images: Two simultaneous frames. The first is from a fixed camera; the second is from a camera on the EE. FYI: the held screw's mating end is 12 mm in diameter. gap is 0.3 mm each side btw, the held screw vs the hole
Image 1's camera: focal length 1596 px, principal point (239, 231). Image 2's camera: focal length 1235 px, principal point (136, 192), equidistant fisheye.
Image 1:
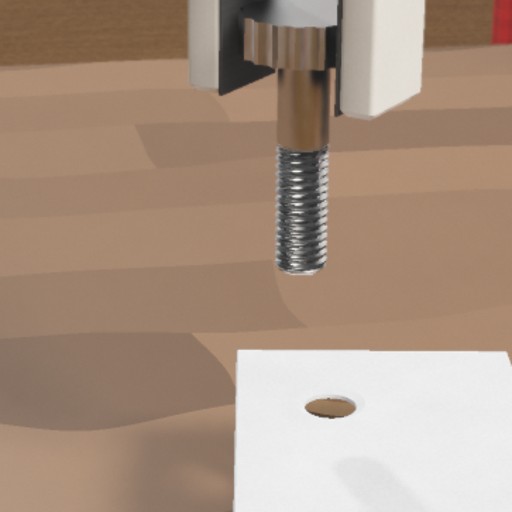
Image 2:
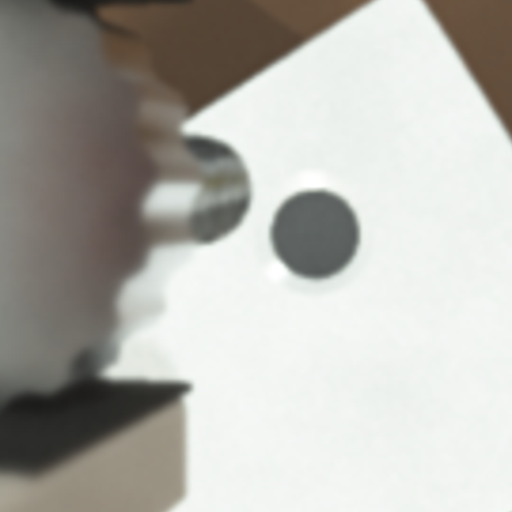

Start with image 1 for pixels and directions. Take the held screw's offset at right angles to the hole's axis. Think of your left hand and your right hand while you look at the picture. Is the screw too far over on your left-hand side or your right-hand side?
It's too far over on the left-hand side.
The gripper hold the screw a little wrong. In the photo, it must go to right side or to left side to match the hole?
Right side
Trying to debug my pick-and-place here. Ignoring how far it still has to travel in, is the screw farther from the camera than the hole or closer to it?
Closer
